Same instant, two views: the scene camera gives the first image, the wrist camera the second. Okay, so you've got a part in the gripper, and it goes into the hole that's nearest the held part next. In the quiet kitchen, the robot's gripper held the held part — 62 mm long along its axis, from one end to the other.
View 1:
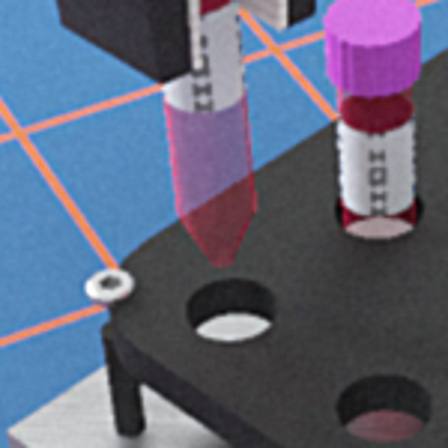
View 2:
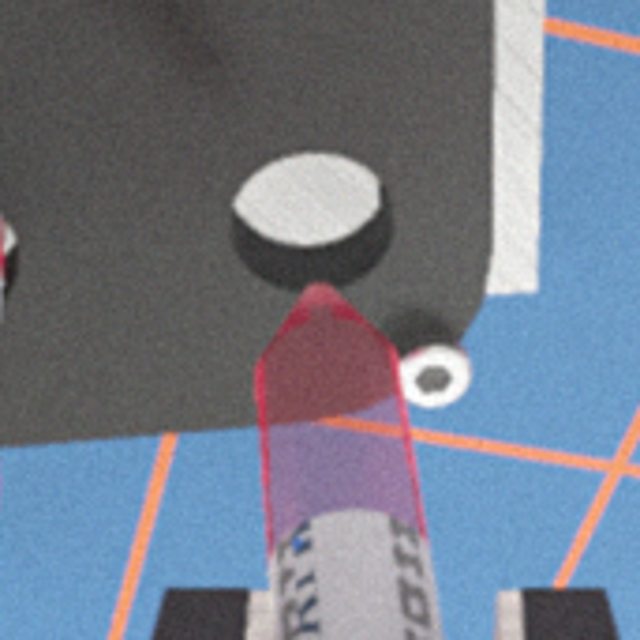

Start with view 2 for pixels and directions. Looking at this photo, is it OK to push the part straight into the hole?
No. Shift the part 1.1 mm towards the camera. Then push it straight in.
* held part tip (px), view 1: (222, 261)
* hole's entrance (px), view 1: (231, 308)
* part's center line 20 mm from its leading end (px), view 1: (211, 150)
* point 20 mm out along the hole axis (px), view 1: (221, 201)
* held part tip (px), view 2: (319, 297)
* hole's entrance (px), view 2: (312, 226)
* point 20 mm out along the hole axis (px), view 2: (328, 380)
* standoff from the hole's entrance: 8.3 mm
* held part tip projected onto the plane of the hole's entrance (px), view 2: (313, 237)
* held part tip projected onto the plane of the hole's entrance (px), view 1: (226, 305)
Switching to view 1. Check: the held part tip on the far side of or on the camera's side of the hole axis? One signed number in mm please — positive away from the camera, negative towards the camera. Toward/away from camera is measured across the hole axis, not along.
0.9
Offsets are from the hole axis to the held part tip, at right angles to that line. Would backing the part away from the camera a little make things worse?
Yes
